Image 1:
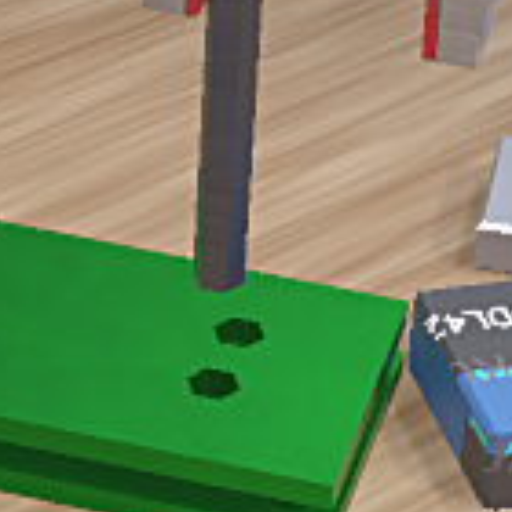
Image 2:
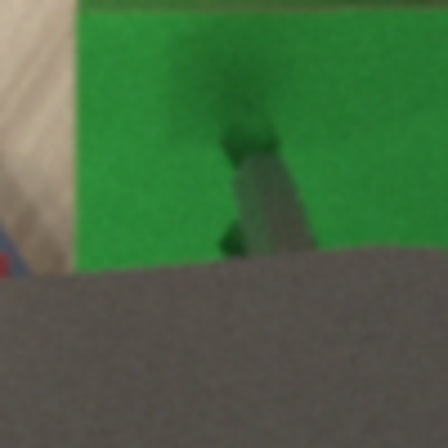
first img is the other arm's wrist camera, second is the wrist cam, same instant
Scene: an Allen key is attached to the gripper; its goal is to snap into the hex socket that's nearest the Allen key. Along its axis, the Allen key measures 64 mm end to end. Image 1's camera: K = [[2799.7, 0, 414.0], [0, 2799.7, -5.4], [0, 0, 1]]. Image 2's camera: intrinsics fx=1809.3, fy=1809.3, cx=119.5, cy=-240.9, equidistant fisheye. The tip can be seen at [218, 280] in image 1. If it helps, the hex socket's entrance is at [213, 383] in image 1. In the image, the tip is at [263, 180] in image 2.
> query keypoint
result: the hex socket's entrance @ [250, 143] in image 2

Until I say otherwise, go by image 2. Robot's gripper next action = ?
It's lined up and straight, so push it straight in.
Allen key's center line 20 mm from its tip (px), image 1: [227, 117]
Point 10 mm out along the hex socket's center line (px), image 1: [218, 306]
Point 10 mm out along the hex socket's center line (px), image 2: [258, 170]
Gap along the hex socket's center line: 13.3 mm
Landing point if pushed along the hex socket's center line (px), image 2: [252, 143]
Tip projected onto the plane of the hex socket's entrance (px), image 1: [212, 383]
